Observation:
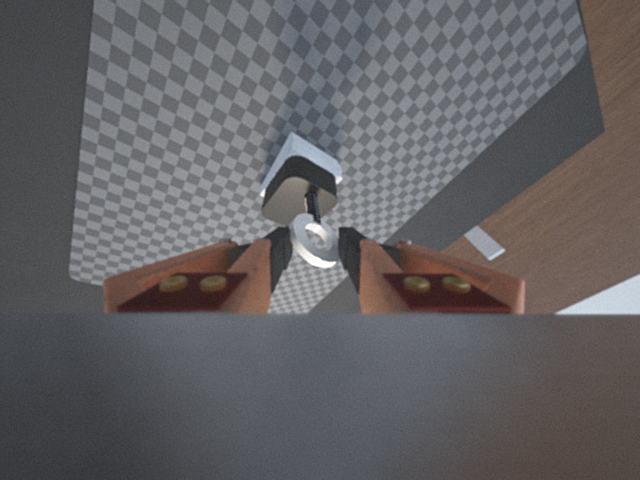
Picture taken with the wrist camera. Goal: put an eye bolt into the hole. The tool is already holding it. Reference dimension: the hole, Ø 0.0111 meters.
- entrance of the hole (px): (310, 196)
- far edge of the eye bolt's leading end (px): (310, 202)
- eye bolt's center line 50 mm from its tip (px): (316, 242)
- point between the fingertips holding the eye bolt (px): (315, 240)
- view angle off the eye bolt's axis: 37°
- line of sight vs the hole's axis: 46°
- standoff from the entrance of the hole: 1.0 mm
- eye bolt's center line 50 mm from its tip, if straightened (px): (309, 250)
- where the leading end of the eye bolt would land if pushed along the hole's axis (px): (311, 196)
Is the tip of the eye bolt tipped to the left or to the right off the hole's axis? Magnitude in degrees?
left, 5°
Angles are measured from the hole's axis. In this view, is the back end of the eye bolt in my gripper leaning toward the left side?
No
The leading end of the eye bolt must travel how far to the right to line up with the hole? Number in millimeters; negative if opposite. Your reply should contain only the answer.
0.0
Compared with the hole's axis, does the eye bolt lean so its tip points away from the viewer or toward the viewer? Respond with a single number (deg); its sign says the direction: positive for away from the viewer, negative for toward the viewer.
10
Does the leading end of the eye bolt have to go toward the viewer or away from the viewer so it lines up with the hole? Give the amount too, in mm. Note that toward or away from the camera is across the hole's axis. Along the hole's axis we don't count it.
0.0 mm
